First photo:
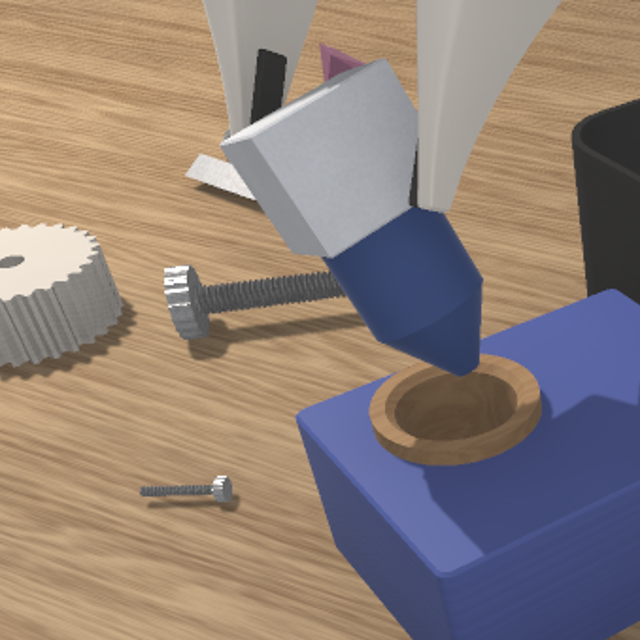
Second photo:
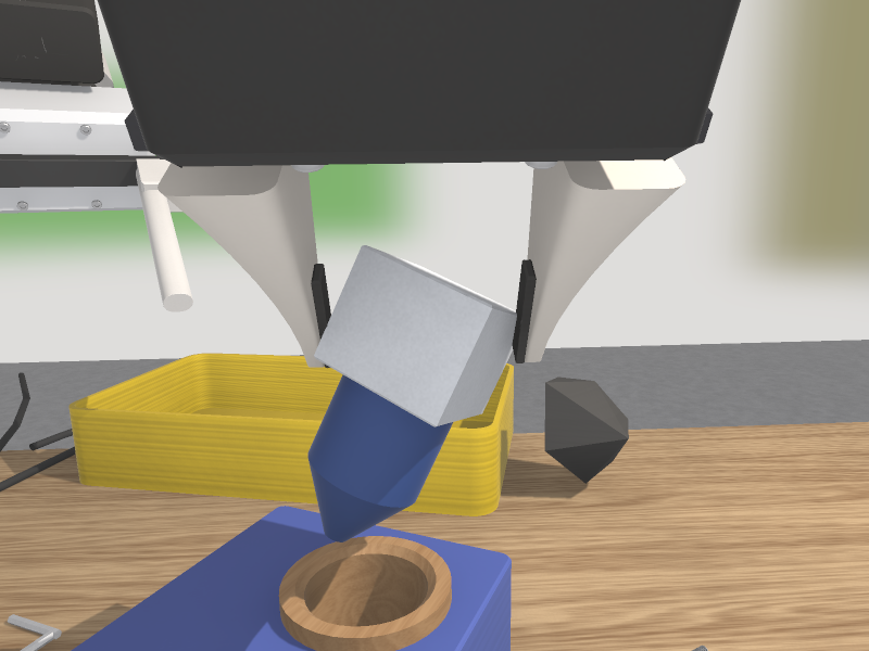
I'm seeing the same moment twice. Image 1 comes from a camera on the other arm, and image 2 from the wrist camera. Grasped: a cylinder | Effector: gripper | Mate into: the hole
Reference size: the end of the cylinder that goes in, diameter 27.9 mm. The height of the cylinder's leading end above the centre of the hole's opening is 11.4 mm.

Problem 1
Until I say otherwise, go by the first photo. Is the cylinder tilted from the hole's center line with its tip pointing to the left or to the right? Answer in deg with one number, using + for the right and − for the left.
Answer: +21.0
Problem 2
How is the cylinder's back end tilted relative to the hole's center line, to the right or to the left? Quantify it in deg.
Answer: left, 21.0 degrees
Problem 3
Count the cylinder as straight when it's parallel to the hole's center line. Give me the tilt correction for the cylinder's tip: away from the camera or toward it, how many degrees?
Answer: Away from the camera, 15.3°
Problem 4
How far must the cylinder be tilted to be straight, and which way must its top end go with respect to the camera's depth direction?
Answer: 15.3 degrees, top end toward the camera
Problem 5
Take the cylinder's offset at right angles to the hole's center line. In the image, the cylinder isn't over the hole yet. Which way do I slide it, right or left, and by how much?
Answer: Left, 4.3 mm
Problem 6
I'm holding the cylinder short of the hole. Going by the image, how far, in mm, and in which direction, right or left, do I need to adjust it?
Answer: 4.3 mm, left
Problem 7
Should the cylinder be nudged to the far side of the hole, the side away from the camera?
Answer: Yes
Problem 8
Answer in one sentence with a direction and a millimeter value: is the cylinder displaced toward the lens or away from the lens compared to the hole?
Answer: It is displaced 5.8 mm toward the lens.
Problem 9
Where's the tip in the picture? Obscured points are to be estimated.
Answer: (468, 369)
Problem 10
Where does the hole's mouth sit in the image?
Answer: (455, 399)
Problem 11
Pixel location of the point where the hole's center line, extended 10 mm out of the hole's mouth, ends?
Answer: (448, 364)
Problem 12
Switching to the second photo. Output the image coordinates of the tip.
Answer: (335, 534)
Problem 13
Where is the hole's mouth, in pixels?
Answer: (366, 580)
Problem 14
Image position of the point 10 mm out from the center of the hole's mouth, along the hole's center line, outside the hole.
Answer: (364, 542)
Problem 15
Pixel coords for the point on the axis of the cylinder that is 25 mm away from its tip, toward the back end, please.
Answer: (377, 443)
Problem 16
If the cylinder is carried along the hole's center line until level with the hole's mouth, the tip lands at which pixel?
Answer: (337, 577)
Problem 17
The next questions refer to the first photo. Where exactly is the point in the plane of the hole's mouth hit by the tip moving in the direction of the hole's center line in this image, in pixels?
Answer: (475, 409)
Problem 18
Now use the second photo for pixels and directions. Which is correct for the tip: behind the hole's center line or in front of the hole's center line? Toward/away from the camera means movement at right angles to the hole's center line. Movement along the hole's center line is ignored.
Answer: behind
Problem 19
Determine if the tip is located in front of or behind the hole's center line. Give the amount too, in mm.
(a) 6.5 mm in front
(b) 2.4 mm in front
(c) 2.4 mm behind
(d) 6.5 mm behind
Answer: c
